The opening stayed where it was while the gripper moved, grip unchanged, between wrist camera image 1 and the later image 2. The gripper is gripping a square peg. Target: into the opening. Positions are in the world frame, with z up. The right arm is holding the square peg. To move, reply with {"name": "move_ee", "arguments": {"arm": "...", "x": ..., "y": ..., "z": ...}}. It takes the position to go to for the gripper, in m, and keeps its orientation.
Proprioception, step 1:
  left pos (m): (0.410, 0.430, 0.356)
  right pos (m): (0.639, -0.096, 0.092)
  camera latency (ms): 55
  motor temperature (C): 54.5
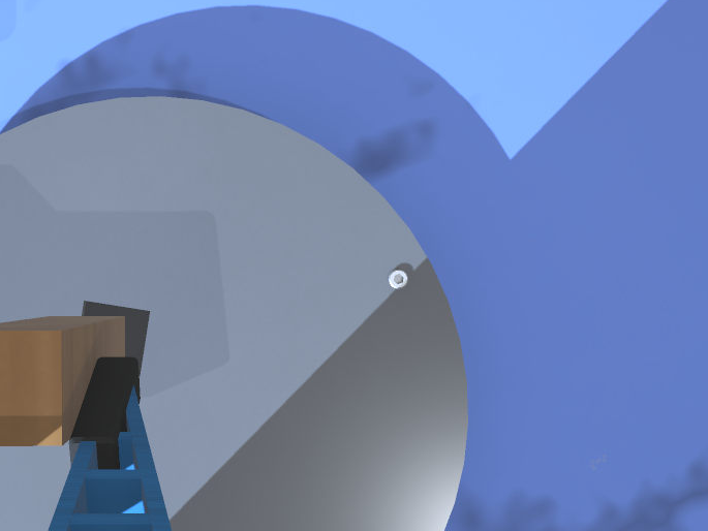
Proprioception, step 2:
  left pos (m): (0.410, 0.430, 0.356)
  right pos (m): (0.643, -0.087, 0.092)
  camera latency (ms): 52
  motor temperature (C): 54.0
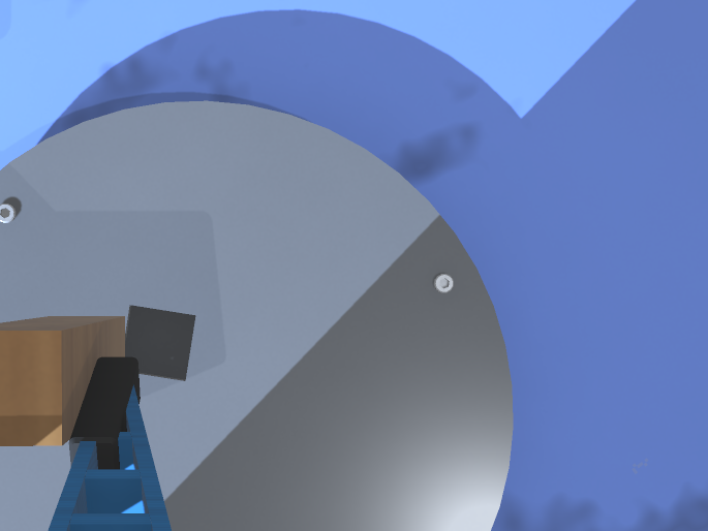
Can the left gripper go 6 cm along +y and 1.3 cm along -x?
{"name": "move_ee", "arguments": {"arm": "left", "x": 0.397, "y": 0.490, "z": 0.356}}
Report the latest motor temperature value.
54.0 C
